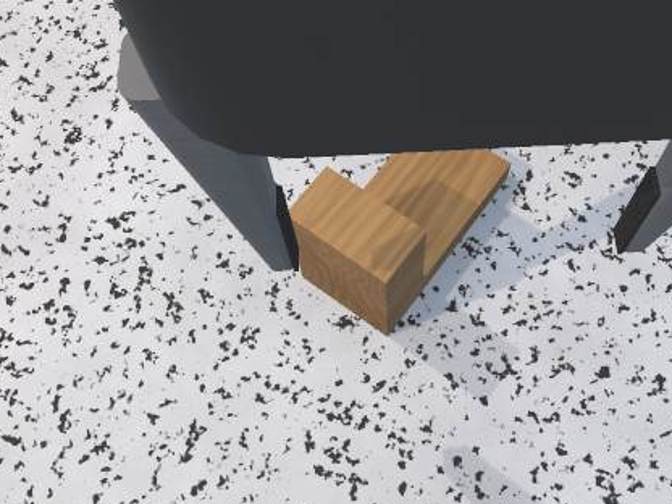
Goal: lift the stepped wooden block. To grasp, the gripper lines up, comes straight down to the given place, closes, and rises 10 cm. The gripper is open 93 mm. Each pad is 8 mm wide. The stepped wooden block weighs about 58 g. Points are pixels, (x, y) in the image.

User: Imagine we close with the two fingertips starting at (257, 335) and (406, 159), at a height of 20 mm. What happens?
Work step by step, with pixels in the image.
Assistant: Way in: clear.
The fingers overlap it by 39 mm from their tips.
Width at the pads: 23 mm
Once gripped, the pads press on it head-on.
Weight: about 58 g
Center of mass: (385, 233), 21 mm horizontally from the middle of where it's gripped
The pads can hold that.
Answer: It's held firmly, and lifts cleanly.
